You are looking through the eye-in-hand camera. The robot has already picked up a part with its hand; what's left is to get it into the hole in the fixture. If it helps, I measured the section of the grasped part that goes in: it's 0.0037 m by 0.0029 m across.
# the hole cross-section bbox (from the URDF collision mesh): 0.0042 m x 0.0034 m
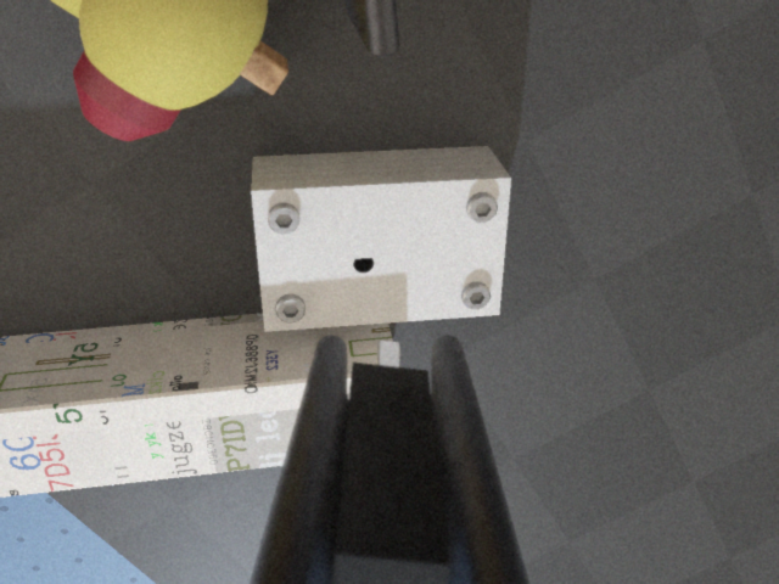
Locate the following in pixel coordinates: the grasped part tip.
(388, 346)
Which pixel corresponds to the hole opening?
(363, 263)
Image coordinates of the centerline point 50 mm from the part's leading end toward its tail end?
(390, 554)
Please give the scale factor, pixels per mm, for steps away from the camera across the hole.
4.5
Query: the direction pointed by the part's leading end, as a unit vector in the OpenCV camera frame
[0.00, -0.36, 0.93]
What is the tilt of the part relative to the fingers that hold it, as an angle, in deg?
6°
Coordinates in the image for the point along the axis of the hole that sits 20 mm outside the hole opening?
(375, 317)
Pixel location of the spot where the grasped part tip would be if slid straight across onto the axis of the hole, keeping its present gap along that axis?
(382, 347)
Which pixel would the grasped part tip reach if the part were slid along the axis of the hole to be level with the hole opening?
(368, 263)
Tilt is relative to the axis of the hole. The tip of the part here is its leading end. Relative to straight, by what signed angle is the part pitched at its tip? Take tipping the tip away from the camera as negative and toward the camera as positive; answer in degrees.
-10°
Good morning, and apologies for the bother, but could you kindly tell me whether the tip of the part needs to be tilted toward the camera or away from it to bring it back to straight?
Toward
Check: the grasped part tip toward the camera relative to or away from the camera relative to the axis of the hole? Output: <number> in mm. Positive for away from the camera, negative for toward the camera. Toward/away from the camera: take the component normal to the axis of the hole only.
0
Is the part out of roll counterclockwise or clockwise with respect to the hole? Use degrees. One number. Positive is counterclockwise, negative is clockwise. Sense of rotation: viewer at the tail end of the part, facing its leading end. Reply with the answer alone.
-8
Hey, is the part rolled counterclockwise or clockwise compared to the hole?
clockwise
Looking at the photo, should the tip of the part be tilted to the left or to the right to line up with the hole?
To the left.
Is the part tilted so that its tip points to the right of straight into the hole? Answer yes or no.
yes
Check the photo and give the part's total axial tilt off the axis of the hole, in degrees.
12°
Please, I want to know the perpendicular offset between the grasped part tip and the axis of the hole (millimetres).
1 mm
